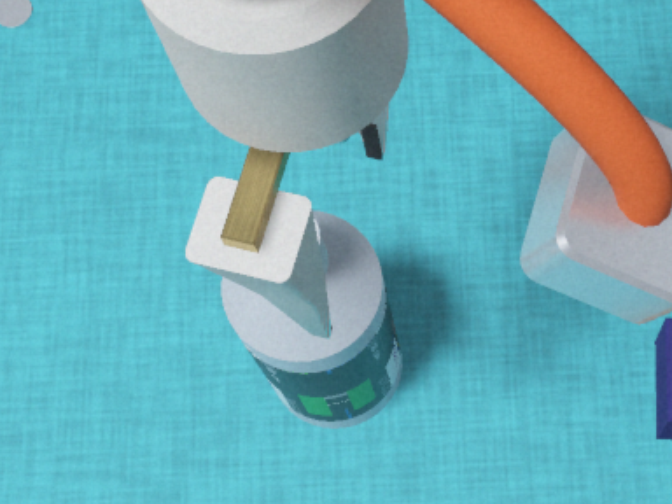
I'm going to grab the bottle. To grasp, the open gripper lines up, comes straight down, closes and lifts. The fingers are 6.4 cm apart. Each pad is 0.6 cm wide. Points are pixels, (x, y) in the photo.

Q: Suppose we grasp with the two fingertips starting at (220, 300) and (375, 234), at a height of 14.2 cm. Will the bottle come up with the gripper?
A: Yes.
